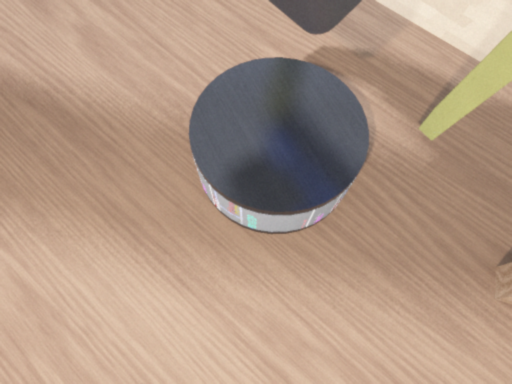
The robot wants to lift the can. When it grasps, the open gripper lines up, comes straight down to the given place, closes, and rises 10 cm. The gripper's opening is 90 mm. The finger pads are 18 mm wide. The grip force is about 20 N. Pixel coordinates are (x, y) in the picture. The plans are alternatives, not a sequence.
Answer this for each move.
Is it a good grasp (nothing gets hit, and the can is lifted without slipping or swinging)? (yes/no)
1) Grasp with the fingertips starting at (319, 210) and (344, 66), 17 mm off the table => no
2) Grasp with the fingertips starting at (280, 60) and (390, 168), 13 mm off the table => no
